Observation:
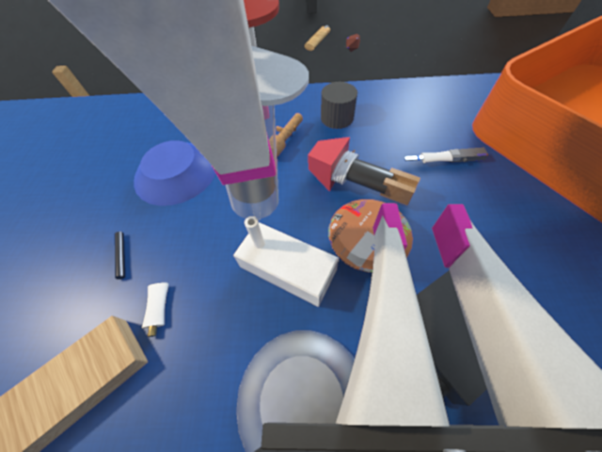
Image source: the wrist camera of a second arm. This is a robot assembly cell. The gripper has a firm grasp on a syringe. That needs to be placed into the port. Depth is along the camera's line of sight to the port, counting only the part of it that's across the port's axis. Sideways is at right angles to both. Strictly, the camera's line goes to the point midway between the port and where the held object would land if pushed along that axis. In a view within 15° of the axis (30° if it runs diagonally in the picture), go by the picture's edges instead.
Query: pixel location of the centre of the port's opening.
(251, 221)
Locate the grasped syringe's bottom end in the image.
(257, 218)
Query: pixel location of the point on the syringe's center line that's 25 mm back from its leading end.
(252, 186)
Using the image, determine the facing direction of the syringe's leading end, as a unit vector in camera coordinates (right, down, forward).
[-0.04, 0.55, 0.83]
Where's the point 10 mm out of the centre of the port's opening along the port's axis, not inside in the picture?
(247, 211)
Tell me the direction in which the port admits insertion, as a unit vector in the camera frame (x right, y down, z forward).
[0.05, 0.52, 0.85]
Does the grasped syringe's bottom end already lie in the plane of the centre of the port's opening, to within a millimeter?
Yes
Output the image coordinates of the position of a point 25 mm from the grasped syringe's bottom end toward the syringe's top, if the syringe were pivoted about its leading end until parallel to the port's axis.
(247, 188)
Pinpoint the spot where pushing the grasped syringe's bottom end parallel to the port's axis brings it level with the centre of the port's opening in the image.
(258, 218)
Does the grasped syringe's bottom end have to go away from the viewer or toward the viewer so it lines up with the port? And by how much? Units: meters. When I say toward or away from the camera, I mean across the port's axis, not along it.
Toward, 0.001 m
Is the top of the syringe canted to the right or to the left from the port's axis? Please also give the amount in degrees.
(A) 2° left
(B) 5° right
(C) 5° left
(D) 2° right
B
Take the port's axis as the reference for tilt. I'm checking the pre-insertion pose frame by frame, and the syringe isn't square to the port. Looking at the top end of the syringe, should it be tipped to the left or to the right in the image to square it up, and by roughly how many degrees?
To the left, about 5°
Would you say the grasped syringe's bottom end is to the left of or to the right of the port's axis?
Right
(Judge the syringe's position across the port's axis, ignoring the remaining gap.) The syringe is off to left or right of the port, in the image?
Right
